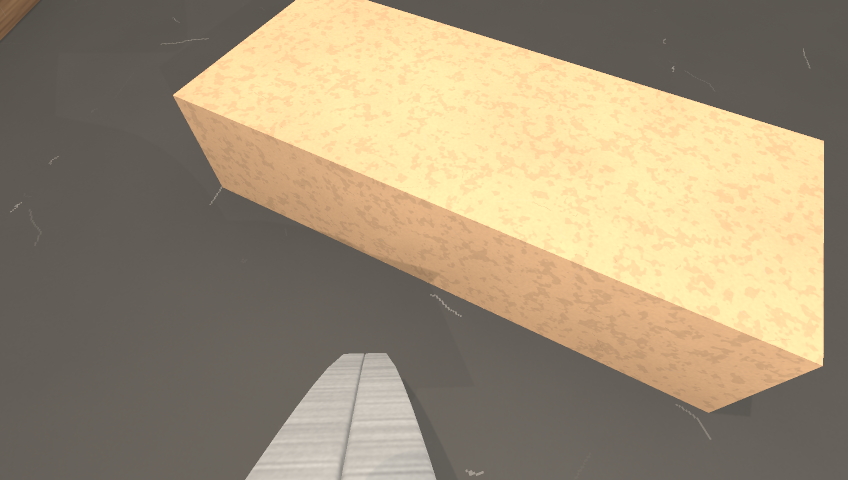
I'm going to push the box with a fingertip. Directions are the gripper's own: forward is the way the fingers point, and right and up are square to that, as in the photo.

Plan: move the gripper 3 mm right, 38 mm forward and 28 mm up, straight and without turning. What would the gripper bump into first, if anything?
The box

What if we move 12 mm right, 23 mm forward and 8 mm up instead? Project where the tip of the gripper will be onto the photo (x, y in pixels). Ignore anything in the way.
(414, 302)
